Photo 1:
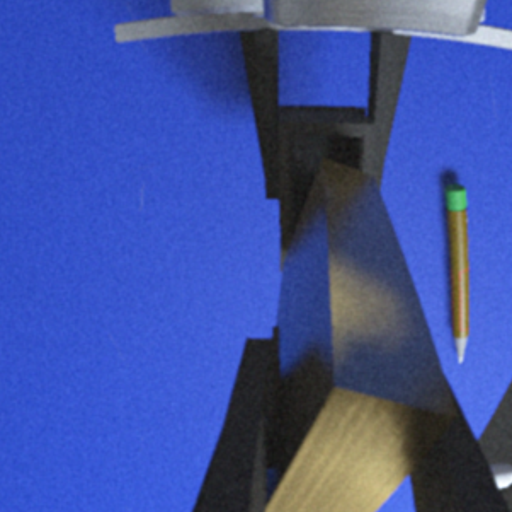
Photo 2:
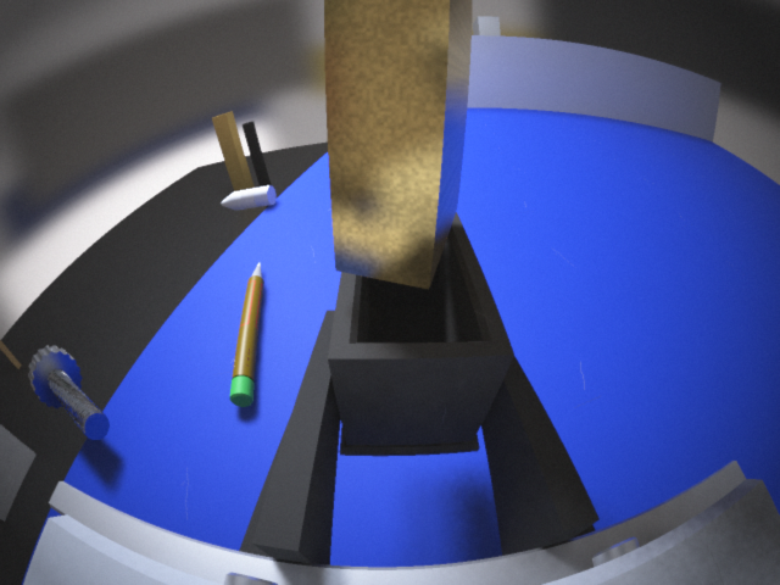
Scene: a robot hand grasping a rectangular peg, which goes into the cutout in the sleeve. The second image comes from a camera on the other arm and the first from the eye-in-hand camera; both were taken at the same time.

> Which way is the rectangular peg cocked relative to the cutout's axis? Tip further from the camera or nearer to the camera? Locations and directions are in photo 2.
nearer
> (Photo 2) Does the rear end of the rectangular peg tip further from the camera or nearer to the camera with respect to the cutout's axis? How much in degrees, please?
3° further
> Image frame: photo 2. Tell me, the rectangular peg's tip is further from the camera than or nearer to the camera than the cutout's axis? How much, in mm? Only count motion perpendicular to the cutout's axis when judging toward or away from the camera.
5 mm further
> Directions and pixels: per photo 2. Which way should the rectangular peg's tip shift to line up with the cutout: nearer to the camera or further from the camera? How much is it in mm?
5 mm nearer
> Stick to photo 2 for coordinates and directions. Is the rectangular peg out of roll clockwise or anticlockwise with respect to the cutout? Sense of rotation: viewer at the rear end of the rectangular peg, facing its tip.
clockwise
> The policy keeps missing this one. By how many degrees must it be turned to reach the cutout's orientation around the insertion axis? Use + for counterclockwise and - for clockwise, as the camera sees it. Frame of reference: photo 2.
19°
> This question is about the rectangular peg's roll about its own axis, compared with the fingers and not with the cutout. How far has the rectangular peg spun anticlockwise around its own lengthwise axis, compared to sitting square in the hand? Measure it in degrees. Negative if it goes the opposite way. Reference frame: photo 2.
-19
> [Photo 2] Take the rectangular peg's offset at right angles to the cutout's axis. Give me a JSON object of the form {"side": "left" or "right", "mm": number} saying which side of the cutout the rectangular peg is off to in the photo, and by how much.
{"side": "left", "mm": 1}
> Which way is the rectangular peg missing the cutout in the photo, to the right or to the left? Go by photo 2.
It's missing it to the left.
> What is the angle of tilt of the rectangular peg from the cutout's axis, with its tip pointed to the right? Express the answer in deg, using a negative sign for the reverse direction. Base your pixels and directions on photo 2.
-1
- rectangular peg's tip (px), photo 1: (326, 221)
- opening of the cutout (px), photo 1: (324, 201)
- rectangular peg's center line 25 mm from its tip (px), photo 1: (329, 263)
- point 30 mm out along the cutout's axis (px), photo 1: (330, 242)
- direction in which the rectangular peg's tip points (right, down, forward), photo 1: [0.03, -0.55, 0.83]
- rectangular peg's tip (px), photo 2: (408, 232)
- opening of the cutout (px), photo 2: (412, 263)
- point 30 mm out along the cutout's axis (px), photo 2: (419, 99)
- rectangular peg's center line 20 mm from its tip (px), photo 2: (414, 129)
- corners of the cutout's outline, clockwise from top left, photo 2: (366, 218), (444, 218), (484, 336), (356, 338)
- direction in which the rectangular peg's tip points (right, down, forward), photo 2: [-0.01, 0.81, 0.58]
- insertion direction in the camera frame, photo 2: [0.01, 0.79, 0.62]
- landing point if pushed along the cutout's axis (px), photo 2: (408, 250)
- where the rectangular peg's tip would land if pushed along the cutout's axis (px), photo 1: (326, 216)
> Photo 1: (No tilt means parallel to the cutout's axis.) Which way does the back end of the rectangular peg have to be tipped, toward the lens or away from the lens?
Toward the lens
